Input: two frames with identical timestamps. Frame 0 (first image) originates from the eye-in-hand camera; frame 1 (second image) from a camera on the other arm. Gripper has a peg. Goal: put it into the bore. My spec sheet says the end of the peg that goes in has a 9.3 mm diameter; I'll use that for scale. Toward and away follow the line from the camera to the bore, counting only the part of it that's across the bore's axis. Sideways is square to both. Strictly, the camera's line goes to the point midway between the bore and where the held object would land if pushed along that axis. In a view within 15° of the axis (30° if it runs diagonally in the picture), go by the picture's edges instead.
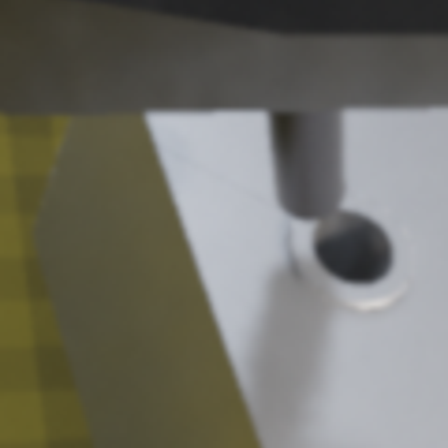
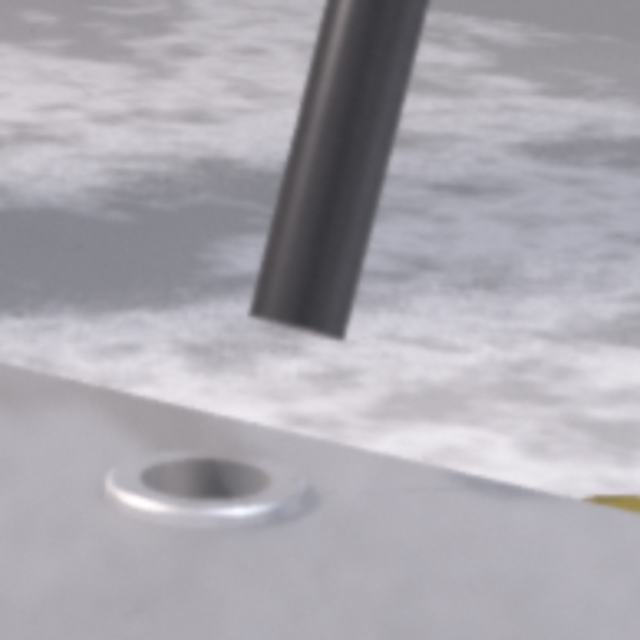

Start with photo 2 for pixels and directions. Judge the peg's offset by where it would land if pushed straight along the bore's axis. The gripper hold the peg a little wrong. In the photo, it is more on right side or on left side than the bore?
Right side
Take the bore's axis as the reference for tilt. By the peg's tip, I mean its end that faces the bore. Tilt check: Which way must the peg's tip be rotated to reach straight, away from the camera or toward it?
The tip must be rotated 17.2° away from the camera.
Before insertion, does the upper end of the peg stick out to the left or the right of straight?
right
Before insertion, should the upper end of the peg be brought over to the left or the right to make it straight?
left
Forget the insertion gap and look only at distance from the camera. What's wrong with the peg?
Too far from the camera.
